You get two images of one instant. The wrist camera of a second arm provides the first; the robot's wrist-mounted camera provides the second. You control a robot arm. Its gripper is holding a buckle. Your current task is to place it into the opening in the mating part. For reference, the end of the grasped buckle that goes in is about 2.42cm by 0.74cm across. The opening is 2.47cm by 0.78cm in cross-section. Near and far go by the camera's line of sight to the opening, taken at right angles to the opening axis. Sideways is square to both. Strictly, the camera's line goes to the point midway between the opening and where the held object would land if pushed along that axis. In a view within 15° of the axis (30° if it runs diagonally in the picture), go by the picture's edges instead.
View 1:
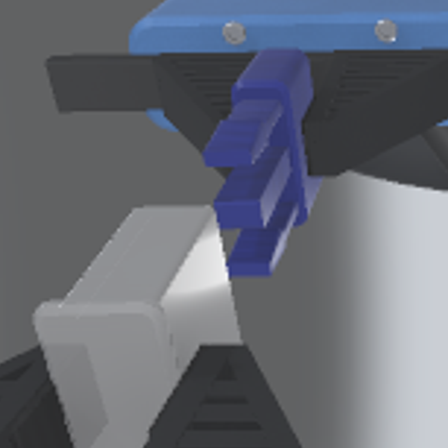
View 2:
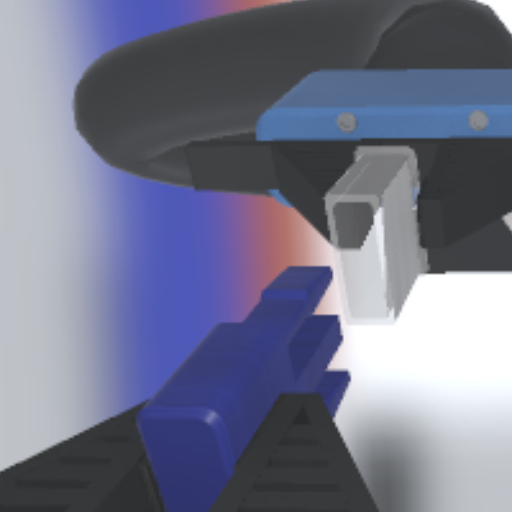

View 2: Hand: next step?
It's lined up and straight, so guide it straight in.
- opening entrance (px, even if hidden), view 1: (193, 299)
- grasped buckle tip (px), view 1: (238, 216)
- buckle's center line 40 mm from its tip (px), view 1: (282, 133)
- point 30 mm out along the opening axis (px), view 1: (240, 211)
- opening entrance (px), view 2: (361, 262)
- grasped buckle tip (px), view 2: (320, 326)
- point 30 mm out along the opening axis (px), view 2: (316, 331)
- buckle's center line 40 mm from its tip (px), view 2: (232, 462)
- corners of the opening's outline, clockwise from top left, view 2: (331, 201), (372, 201), (388, 319), (350, 319)
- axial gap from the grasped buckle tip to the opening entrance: 28.0 mm
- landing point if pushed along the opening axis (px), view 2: (361, 262)
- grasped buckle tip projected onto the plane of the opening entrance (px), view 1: (193, 299)
